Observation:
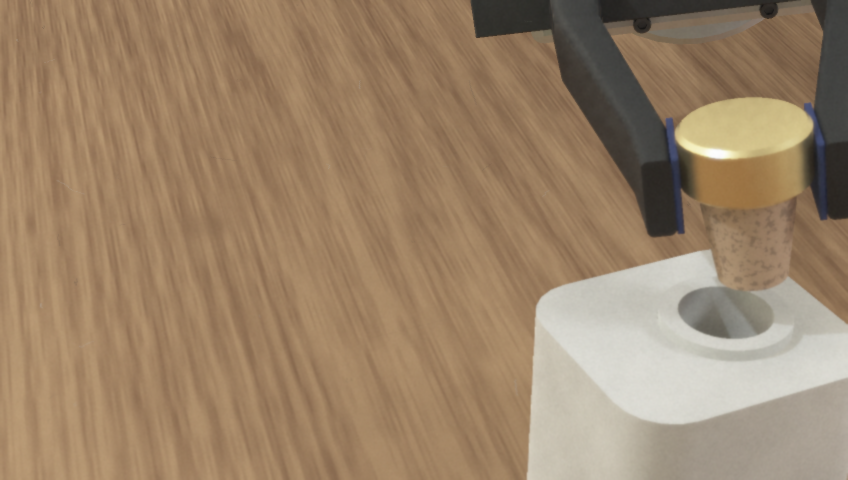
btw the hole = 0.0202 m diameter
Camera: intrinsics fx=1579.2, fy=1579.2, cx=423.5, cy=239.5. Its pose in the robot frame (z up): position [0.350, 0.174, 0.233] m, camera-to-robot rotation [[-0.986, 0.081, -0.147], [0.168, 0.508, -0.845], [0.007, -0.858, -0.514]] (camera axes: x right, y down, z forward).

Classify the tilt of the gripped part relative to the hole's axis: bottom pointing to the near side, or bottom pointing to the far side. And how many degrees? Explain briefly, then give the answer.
If it were straight, the gripped part would be seen about 59° from end-on
It's seen about 60° from end-on
Its tail end leans 60 - 59 = 1° to the far side, so its bottom points to the near side
=> 1° to the near side

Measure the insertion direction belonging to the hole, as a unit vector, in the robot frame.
[0.00, 0.00, -1.00]

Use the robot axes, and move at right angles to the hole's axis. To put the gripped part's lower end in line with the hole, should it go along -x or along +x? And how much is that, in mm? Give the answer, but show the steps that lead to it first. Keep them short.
Move right ≈ -4.5 mm, along [-0.92, 0.39, 0.00]
Move to the far side ≈ -1.8 mm, along [-0.39, -0.92, 0.00]
x: -4.5 × -0.92 + -1.8 × -0.39 = 4.8 mm
=> 4.8 mm +x

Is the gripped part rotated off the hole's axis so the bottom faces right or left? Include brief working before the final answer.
Bottom at (752, 273)
30 mm back along its center line: (744, 143)
If it were straight, that would be at (770, 145)
The difference has a component of 25.8 px left
At about 5.13 px/mm, that's 25.8 / 5.13 = 5.0 mm
Its tail end leans asin(5.0 / 30) = 10° that way, so its bottom points right
=> right

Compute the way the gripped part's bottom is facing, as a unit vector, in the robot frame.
[-0.15, 0.08, -0.99]

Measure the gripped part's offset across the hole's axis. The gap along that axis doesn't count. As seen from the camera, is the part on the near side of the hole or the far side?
far

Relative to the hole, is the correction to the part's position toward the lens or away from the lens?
Toward the lens
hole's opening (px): (725, 312)
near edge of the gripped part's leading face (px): (750, 291)
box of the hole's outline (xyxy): [677, 286, 774, 339]
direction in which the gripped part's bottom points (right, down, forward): [0.15, 0.87, 0.46]
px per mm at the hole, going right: 4.8
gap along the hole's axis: 9.2 mm
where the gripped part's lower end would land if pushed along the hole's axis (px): (747, 310)
